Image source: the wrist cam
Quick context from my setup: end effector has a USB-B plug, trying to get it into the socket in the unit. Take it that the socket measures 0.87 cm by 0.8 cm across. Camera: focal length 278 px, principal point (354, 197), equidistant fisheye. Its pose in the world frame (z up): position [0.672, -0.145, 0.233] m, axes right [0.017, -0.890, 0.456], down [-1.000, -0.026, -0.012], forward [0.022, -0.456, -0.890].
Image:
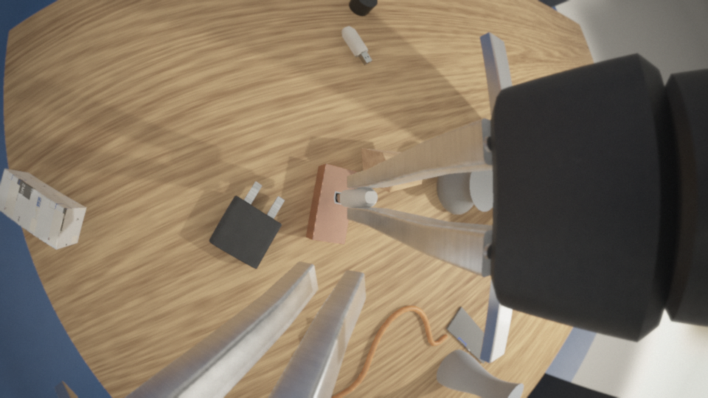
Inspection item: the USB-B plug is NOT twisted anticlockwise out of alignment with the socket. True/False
False
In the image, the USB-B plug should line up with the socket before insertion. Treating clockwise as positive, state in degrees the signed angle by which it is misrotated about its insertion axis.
-11°
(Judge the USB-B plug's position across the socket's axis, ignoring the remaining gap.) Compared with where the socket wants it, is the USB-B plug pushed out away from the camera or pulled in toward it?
Pulled in
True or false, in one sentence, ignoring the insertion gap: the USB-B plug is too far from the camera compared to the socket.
False, it is not too far from the camera.
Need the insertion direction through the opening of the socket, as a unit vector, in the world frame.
[0.00, 0.00, -1.00]
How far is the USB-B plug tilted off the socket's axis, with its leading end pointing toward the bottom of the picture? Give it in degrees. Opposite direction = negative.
1
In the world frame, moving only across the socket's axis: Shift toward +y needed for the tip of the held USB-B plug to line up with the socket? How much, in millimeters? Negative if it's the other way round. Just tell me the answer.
-5.0
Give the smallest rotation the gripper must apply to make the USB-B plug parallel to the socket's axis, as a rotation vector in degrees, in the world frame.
[0, -1, 0]
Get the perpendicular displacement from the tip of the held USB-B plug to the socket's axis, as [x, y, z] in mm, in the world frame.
[0.8, -5.0, 0.0]
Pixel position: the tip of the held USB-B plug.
(341, 198)
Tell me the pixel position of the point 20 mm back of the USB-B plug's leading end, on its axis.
(353, 198)
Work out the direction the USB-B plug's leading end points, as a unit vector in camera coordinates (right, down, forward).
[-0.46, 0.03, 0.89]
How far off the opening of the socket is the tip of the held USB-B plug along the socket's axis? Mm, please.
15.5 mm
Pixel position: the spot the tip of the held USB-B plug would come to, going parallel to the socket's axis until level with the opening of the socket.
(334, 199)
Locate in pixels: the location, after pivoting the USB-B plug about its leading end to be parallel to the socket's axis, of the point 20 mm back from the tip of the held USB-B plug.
(353, 198)
